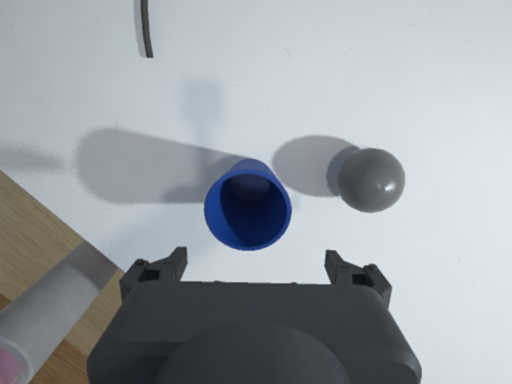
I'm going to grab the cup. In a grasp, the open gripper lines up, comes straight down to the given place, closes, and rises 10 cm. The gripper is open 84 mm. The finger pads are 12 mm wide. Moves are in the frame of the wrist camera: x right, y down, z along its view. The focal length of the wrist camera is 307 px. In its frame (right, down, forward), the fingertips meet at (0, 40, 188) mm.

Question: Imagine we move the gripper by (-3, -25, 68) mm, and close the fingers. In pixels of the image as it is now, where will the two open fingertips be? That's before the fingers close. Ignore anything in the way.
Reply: (202, 208) and (303, 210)

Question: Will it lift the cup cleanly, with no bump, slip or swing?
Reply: Yes.
